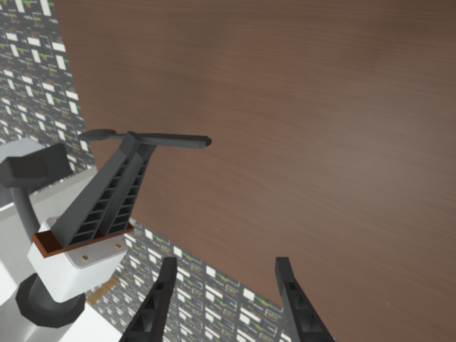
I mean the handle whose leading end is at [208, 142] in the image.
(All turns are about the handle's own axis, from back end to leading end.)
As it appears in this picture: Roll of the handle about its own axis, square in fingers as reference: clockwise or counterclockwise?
counterclockwise

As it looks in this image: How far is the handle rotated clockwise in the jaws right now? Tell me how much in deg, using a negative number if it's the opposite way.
-26

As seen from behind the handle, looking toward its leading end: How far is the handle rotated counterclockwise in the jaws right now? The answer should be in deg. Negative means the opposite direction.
-26

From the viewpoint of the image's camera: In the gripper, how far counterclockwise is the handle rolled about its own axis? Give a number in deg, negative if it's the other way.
26

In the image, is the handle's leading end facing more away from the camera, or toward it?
toward
